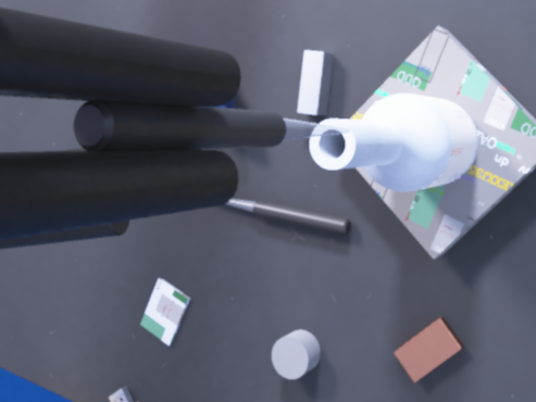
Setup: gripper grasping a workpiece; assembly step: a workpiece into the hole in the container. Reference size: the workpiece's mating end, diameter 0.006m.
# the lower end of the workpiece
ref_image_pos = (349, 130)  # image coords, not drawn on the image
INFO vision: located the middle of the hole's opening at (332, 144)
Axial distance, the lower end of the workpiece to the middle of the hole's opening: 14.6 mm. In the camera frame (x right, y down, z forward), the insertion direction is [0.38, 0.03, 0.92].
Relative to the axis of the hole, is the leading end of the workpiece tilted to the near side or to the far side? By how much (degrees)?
0.0°
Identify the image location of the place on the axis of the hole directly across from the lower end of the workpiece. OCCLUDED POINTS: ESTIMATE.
(311, 144)
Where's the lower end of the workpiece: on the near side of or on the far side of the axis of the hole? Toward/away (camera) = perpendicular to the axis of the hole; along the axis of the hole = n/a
near side
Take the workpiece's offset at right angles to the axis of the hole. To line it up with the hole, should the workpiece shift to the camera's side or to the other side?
the other side
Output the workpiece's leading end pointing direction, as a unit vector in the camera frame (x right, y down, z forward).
[0.38, 0.03, 0.92]
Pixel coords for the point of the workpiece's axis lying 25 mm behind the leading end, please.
(310, 130)
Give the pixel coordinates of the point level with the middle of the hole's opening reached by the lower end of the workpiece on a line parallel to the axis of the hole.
(368, 131)
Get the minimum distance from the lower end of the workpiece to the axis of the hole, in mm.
14
